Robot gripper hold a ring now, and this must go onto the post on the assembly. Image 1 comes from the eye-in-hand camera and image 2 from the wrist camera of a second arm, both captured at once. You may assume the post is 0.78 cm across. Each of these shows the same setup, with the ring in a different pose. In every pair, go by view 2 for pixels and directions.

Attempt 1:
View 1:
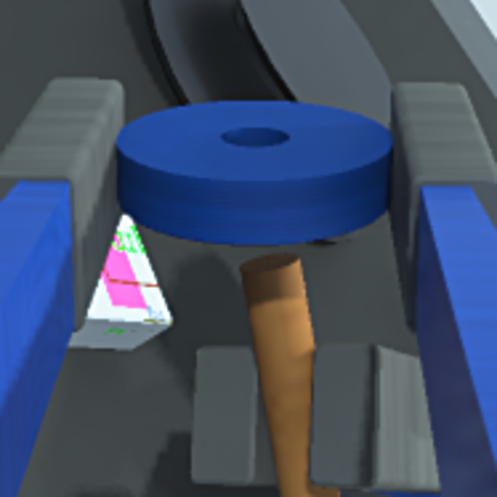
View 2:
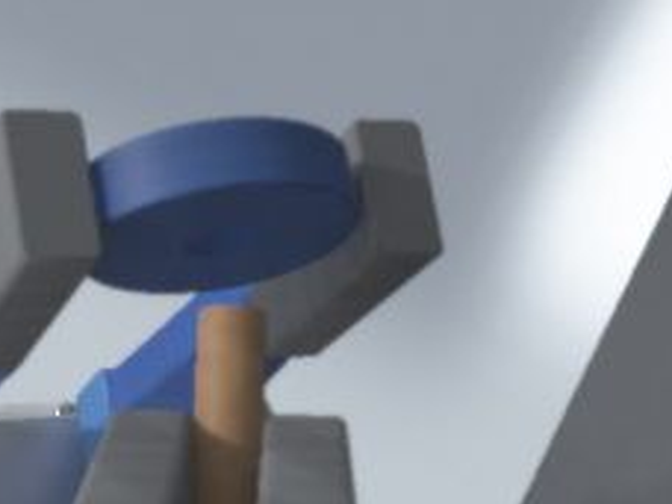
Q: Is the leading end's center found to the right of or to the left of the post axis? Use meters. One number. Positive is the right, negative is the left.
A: -0.002

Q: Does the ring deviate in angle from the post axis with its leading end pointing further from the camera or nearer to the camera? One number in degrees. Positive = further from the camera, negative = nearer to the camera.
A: -2

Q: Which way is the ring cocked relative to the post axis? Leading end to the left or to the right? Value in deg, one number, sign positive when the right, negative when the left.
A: 12

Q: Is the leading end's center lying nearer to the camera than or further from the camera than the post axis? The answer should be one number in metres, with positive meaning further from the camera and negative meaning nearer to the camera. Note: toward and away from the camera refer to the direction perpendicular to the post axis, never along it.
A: 0.005
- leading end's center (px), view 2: [219, 243]

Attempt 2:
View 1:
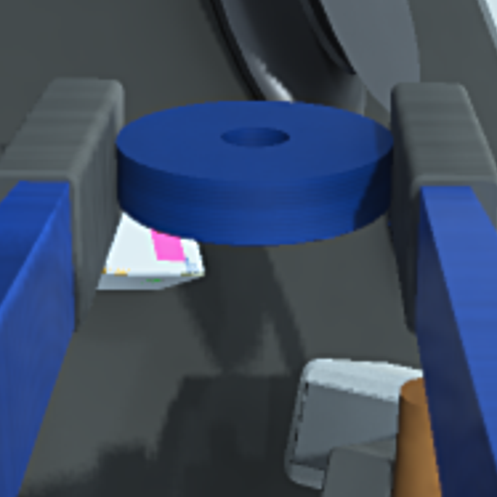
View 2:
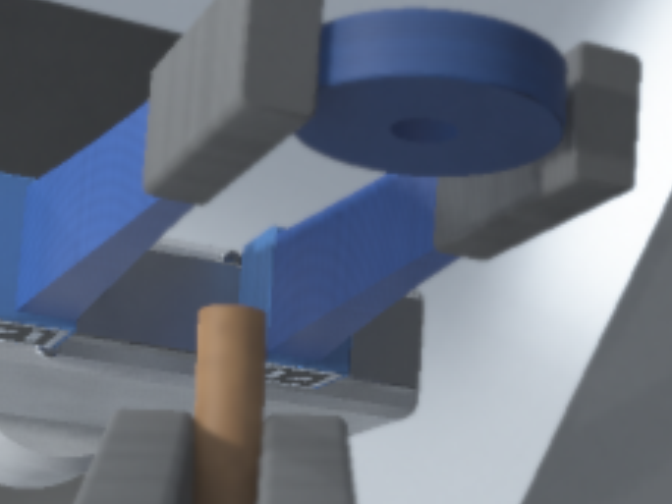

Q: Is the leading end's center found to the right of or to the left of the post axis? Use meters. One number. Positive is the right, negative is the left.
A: 0.022

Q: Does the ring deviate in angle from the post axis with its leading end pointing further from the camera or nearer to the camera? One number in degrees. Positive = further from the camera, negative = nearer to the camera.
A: 2

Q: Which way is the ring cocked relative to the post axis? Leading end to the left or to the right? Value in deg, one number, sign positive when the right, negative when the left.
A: -3

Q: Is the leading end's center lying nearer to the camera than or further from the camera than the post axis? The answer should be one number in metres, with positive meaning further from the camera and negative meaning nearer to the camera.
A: 0.008
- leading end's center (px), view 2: [424, 130]
